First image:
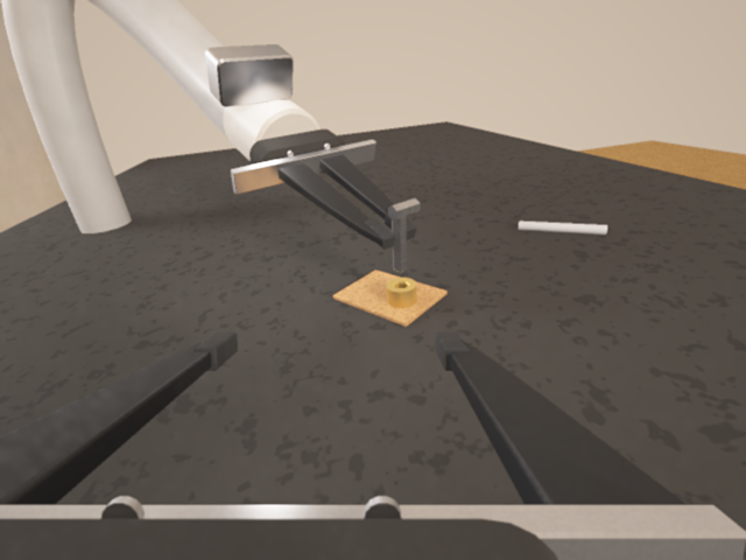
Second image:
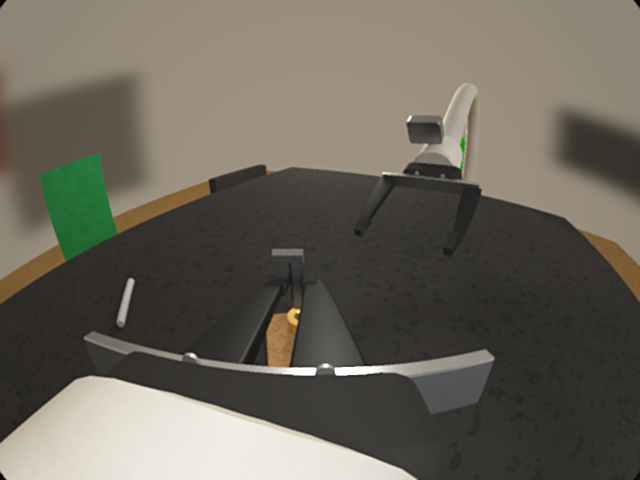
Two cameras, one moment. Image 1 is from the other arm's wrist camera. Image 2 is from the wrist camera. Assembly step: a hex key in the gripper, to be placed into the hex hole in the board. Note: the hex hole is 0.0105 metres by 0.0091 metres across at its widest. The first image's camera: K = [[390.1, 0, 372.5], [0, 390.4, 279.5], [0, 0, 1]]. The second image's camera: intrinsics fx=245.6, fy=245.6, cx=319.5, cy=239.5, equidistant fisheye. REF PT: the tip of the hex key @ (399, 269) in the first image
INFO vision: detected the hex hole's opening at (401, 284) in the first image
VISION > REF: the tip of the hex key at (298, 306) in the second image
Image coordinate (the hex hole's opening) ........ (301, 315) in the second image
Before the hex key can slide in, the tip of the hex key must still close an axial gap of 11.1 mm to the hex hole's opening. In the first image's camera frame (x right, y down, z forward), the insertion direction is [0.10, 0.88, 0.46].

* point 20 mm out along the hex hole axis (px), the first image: (399, 258)
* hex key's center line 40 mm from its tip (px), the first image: (398, 214)
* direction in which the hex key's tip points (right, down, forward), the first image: [0.05, 0.87, 0.49]
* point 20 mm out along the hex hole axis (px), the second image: (299, 296)
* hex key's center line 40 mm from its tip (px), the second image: (295, 258)
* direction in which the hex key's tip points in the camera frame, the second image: [0.01, 0.92, 0.40]
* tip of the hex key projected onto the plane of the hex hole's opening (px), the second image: (299, 317)
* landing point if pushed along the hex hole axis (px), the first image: (400, 283)

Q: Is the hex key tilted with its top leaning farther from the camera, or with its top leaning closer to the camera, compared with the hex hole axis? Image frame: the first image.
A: closer

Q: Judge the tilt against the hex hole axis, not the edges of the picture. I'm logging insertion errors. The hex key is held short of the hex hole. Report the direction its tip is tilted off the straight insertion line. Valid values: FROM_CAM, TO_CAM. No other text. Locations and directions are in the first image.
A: FROM_CAM

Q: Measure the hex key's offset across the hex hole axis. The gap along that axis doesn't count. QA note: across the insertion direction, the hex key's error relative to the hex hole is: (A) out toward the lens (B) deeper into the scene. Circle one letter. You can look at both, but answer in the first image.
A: B
